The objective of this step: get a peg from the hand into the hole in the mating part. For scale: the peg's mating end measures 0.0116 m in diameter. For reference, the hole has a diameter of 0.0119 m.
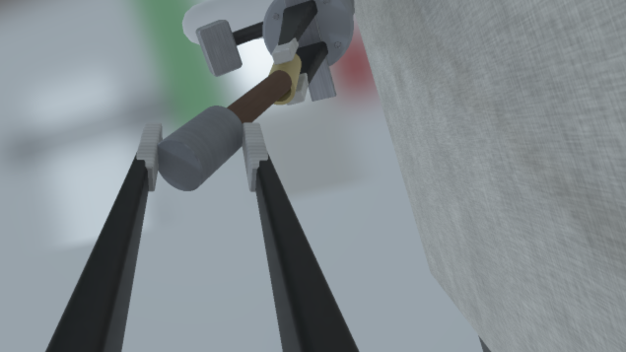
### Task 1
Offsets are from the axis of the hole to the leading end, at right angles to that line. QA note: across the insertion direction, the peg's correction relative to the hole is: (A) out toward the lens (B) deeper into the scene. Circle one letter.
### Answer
B
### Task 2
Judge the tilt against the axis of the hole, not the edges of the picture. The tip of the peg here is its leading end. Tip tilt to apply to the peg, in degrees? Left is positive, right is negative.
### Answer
+16°
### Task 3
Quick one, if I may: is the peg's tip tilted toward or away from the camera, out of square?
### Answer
Toward
